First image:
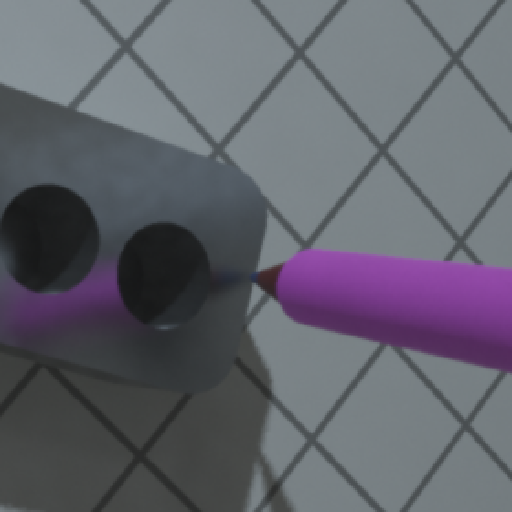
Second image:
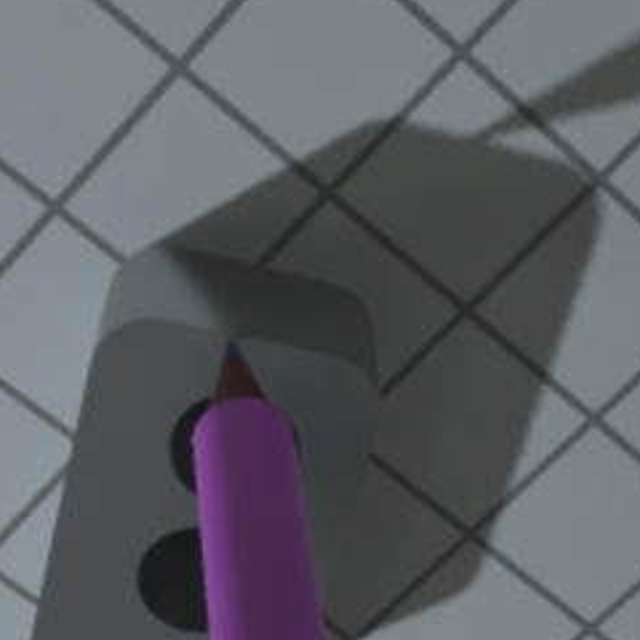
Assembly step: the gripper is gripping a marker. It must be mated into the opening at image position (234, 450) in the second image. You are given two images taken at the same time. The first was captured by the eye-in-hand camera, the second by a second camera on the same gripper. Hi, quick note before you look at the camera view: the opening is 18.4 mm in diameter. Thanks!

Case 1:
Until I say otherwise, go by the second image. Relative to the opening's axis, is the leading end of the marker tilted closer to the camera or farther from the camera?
Closer
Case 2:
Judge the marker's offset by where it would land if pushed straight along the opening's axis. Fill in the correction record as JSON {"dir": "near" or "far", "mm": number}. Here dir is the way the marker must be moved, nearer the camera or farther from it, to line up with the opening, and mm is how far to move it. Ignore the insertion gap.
{"dir": "far", "mm": 17}
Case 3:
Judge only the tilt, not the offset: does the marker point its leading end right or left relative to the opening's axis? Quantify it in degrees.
6 degrees left
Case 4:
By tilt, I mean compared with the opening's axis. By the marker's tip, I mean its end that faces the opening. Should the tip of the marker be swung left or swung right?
It should be swung right.
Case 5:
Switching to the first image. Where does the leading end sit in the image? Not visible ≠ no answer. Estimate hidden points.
(252, 277)
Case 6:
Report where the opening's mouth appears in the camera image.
(164, 275)
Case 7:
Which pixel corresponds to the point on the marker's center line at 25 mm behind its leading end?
(324, 289)
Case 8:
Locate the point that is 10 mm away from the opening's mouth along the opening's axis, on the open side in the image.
(194, 274)
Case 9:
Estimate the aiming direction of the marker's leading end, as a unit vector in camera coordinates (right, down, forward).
[-0.21, -0.11, 0.97]
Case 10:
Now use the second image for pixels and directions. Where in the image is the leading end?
(231, 346)
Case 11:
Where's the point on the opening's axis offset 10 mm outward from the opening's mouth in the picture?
(232, 486)
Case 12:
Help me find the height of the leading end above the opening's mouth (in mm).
1
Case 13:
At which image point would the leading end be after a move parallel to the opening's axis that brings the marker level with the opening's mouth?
(231, 342)
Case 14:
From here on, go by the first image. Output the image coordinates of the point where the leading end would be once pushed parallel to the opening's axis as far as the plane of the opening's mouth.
(248, 277)
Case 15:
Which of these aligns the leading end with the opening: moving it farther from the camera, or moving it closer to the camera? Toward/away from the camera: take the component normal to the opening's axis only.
Closer
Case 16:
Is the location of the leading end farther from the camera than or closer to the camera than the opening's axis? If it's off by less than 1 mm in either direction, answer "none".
Farther
